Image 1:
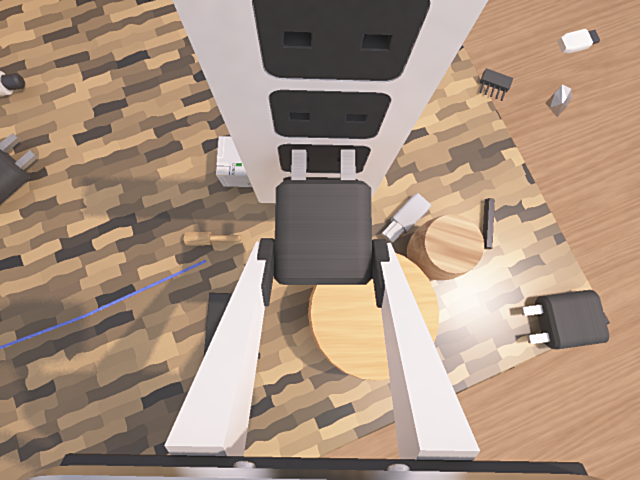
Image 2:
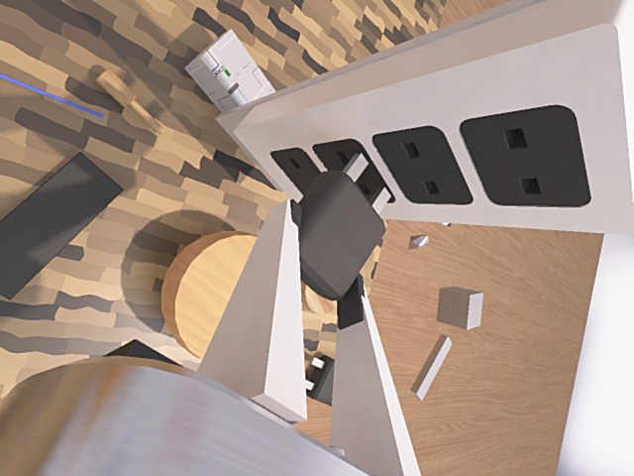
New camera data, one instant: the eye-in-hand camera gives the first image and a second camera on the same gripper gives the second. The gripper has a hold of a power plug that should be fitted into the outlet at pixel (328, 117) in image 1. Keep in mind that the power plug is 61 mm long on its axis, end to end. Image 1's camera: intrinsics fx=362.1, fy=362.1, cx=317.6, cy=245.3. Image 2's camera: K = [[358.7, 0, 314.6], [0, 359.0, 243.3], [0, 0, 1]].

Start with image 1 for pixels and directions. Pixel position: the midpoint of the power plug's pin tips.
(323, 150)

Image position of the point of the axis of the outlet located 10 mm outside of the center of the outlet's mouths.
(327, 142)

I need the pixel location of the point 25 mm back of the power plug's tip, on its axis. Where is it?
(323, 204)

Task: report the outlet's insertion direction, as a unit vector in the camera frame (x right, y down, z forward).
[0.01, -0.98, 0.18]

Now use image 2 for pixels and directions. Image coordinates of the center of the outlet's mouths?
(421, 170)

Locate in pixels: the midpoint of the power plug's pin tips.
(374, 175)

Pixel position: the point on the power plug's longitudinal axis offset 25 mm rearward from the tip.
(346, 214)

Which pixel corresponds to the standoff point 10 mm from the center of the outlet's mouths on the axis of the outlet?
(411, 187)

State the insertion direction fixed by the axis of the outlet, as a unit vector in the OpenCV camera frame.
[0.53, -0.78, 0.34]

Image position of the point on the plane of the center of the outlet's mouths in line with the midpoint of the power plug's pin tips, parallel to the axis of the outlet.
(376, 172)

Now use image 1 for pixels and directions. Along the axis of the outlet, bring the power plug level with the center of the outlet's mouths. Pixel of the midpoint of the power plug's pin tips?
(323, 146)

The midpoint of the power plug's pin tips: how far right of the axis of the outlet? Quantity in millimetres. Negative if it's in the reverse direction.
-1.8

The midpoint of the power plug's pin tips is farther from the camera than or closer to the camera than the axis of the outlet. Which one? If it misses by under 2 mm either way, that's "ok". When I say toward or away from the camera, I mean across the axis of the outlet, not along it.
Farther

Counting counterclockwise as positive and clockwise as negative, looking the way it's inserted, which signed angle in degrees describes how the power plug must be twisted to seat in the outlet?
-3°

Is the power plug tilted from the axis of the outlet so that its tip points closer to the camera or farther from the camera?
Closer

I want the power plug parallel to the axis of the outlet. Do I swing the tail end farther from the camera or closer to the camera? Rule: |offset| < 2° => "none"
Closer

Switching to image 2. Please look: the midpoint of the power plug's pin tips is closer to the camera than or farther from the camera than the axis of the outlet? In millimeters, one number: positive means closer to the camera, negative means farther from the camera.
-18.4

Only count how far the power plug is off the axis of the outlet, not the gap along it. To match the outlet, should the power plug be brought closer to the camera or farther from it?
Closer
